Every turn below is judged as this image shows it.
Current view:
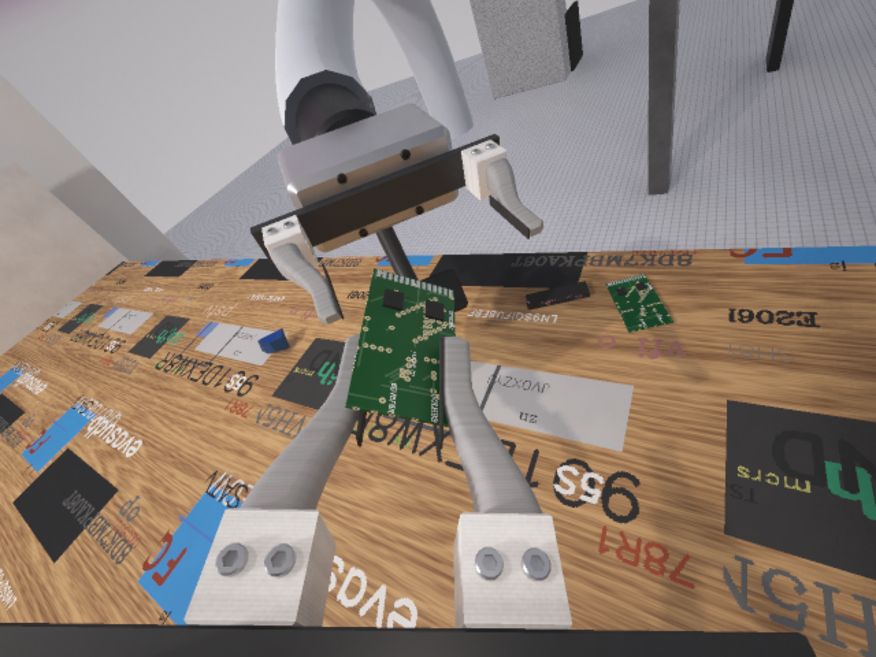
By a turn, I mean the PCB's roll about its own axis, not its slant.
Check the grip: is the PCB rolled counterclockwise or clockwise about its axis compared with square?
clockwise
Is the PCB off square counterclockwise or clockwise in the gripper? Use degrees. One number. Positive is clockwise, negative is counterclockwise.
18
